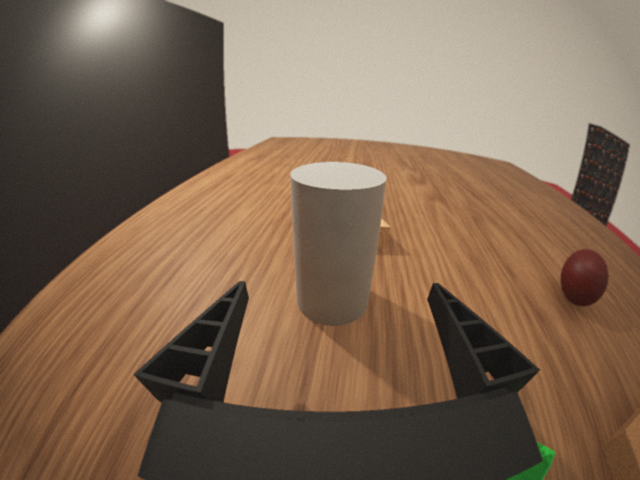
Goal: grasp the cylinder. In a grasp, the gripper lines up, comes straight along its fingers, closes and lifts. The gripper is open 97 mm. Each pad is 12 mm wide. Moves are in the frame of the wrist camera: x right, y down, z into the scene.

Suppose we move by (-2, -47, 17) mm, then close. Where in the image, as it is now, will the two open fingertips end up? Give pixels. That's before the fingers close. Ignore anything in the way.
(251, 203) and (415, 207)

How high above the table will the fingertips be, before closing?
80 mm

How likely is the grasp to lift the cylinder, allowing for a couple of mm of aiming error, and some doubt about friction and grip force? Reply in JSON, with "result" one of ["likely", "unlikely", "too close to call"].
{"result": "likely"}
